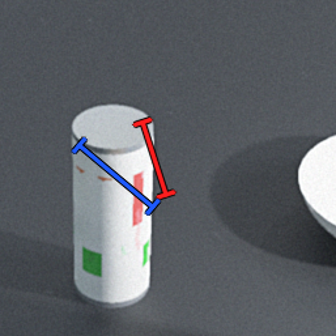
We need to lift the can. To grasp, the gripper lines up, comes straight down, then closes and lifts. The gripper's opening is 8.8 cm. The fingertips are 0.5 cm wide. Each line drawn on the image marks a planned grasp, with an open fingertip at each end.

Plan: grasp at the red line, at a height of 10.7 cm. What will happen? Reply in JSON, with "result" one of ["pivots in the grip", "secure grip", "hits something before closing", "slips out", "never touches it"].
{"result": "slips out"}
